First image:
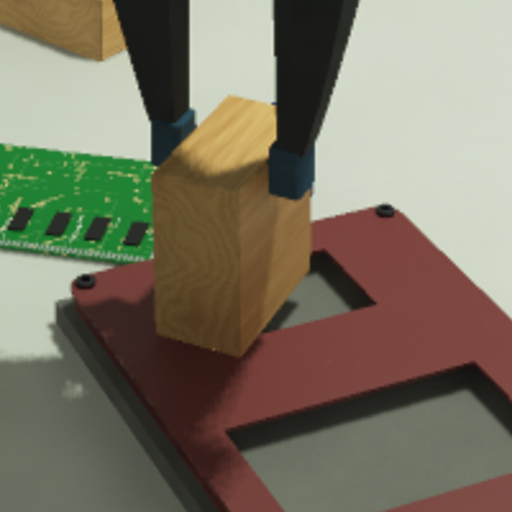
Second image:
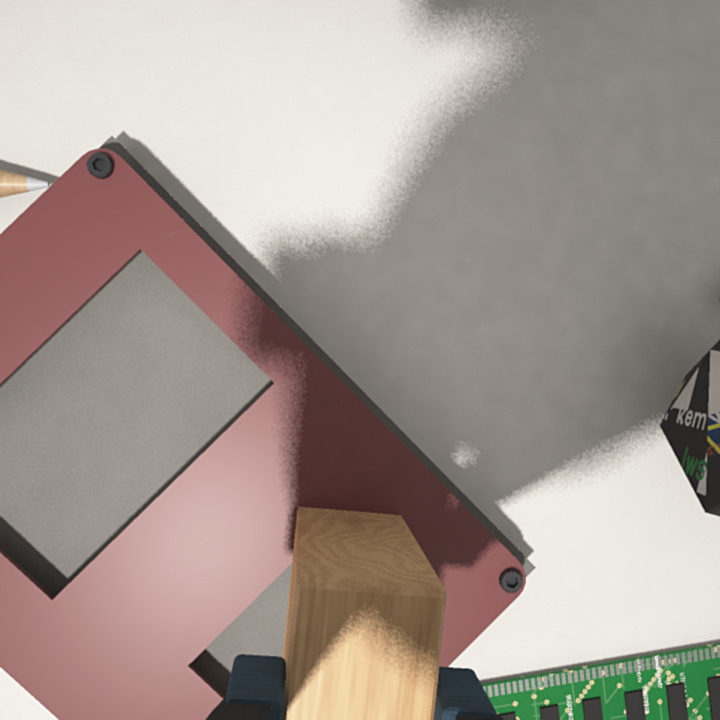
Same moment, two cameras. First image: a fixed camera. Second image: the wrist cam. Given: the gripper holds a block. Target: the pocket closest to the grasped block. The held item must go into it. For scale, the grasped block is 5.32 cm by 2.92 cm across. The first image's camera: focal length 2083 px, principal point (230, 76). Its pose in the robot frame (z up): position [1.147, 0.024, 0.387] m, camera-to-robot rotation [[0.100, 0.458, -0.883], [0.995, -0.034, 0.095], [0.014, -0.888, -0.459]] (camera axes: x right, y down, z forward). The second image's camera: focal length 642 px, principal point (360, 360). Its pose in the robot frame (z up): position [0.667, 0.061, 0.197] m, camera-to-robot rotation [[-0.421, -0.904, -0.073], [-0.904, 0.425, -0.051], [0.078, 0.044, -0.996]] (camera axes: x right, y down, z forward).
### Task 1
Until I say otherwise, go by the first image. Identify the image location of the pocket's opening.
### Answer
(267, 296)
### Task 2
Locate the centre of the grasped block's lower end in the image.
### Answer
(234, 303)
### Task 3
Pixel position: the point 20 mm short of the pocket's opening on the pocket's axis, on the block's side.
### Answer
(268, 243)
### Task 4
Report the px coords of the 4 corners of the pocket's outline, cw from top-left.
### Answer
(157, 288), (325, 248), (377, 304), (204, 348)
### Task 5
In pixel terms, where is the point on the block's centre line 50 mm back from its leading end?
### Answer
(233, 168)
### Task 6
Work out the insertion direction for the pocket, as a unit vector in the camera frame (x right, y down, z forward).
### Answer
[-0.01, 0.89, 0.46]
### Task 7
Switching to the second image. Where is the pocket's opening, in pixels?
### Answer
(311, 633)
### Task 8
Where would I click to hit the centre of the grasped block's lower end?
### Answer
(339, 603)
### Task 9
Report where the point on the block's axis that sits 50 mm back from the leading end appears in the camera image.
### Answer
(354, 699)
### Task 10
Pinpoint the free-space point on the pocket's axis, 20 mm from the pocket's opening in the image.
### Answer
(311, 670)
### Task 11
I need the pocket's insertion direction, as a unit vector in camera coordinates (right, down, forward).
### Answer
[-0.08, -0.04, 1.00]
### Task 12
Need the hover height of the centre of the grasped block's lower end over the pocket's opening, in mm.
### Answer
1 mm
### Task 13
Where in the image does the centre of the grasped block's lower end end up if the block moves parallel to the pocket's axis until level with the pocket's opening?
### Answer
(339, 602)
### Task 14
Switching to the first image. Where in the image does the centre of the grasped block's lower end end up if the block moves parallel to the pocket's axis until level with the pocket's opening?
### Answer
(234, 305)
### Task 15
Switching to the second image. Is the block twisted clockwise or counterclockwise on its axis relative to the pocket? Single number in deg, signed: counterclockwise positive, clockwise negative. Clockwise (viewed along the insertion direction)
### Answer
40
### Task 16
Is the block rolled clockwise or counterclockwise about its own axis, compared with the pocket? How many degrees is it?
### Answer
Counterclockwise, 40°
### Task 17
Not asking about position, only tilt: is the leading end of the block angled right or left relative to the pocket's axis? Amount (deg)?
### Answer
Left, 1°
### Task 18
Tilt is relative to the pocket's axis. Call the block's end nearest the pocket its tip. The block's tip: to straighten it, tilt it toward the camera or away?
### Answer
Toward, by 2°.
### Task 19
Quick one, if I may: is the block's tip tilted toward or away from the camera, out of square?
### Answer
Away
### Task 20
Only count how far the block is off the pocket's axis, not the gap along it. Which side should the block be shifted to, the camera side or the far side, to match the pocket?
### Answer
The far side, 8 mm.
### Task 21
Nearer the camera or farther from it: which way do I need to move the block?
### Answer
Farther from it.
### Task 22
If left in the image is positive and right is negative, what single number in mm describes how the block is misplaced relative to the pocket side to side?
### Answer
-9 mm
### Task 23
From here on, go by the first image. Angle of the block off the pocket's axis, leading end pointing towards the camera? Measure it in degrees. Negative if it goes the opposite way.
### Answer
-1
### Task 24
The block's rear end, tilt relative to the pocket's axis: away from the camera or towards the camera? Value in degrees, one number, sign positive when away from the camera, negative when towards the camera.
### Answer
-1
